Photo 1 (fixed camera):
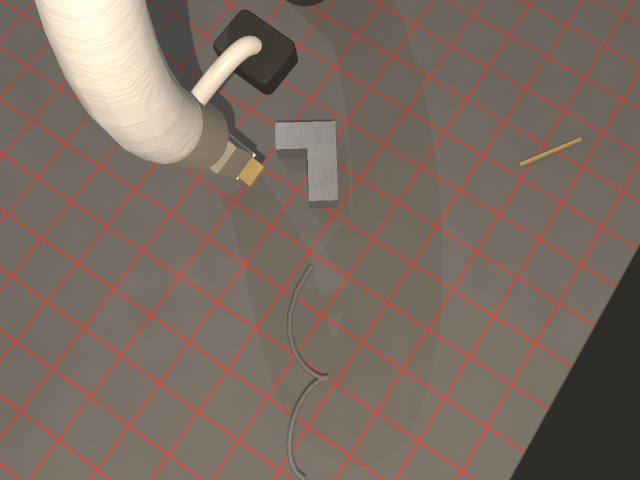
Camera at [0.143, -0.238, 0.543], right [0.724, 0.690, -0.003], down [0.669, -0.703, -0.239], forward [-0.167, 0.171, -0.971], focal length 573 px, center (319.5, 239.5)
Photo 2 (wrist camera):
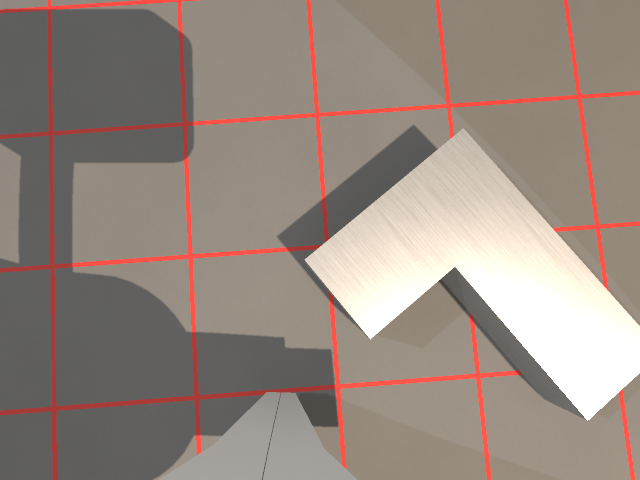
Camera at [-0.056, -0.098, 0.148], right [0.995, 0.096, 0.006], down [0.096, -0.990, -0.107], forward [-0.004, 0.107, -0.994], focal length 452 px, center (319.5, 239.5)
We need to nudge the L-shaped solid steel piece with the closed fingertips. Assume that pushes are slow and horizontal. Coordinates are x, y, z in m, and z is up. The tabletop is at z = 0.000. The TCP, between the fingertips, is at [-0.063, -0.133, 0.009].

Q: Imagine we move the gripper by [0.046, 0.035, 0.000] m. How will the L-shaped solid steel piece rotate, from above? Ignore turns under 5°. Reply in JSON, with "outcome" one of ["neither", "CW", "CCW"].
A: {"outcome": "neither"}

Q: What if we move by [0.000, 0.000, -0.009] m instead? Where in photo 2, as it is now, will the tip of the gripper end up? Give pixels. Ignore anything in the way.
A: [283, 397]

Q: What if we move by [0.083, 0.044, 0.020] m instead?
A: [607, 282]
